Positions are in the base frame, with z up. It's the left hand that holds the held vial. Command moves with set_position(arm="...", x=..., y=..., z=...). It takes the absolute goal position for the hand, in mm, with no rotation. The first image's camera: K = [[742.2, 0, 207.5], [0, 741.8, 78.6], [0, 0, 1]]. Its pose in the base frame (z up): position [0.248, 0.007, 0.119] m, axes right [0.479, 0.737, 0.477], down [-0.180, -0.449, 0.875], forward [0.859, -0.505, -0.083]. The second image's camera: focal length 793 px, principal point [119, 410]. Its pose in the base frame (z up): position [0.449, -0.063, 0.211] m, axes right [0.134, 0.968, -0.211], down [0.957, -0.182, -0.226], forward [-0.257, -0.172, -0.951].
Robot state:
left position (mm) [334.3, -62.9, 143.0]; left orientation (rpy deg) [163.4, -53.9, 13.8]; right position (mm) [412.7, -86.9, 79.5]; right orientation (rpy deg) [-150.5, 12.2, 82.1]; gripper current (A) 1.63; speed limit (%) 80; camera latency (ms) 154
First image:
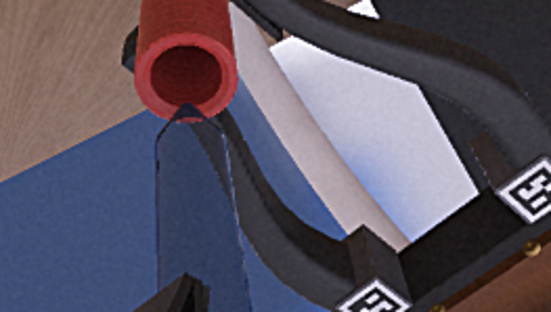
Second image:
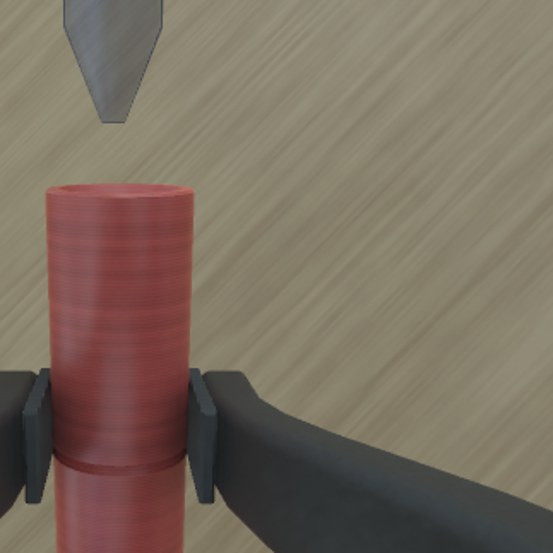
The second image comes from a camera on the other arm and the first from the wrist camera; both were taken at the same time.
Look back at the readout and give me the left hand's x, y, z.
[334.3, -62.9, 143.0]

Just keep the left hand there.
set_position(arm="left", x=334.3, y=-62.9, z=143.0)

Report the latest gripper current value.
1.63 A
